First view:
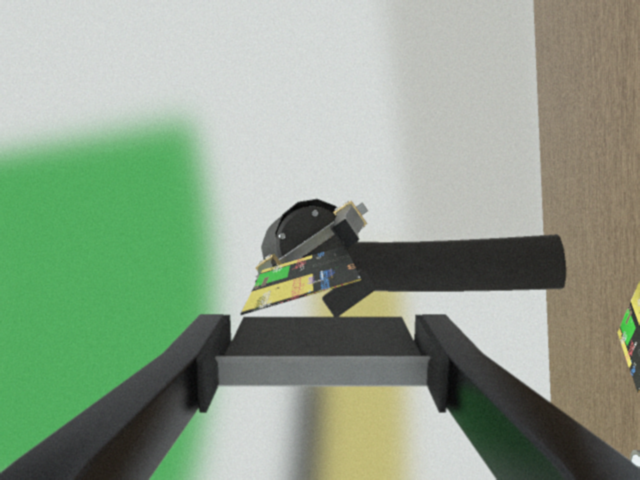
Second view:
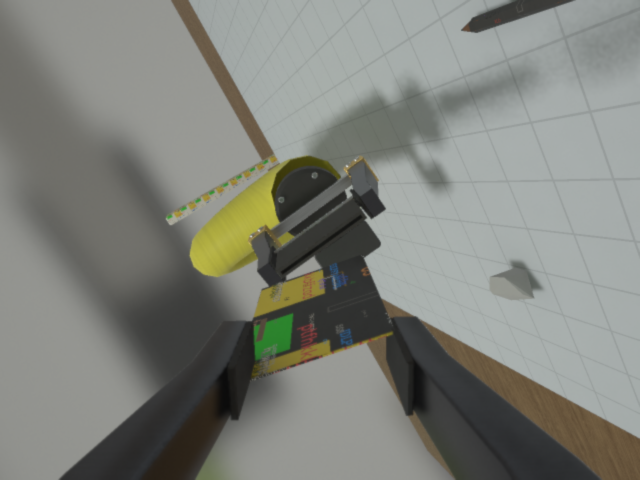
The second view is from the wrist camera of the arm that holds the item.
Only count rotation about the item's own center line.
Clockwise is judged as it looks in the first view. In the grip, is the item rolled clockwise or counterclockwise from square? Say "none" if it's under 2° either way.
clockwise
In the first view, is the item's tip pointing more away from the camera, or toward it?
toward
